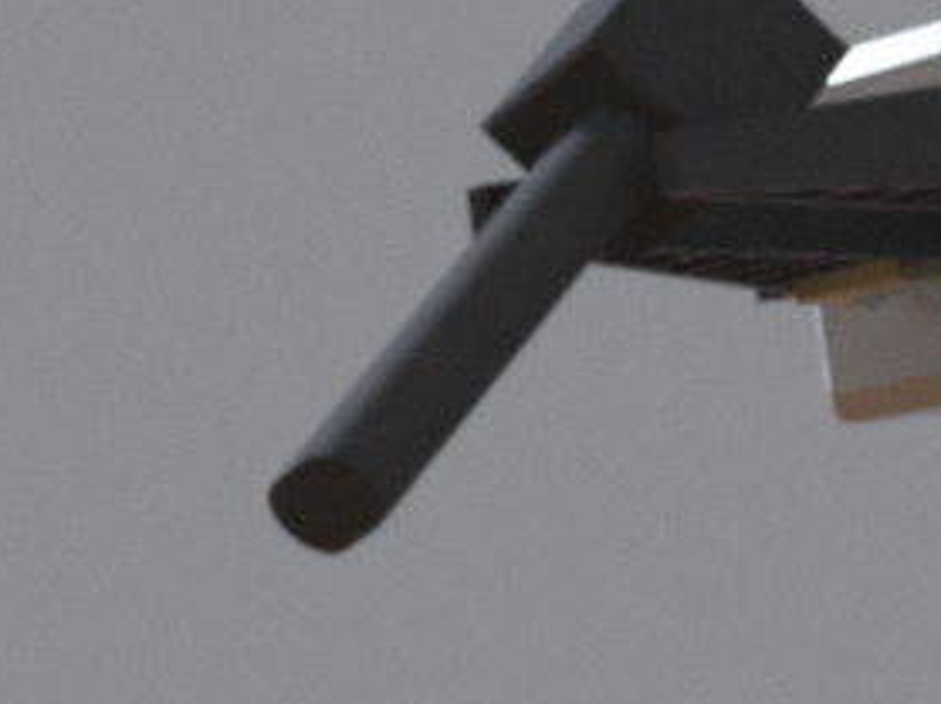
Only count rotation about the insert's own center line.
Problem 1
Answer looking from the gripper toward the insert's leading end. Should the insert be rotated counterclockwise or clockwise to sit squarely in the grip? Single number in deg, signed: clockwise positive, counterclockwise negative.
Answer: -16.6
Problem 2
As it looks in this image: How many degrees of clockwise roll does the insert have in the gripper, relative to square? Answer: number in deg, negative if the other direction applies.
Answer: -16.6
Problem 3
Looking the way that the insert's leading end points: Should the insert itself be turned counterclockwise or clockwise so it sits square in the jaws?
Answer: Counterclockwise
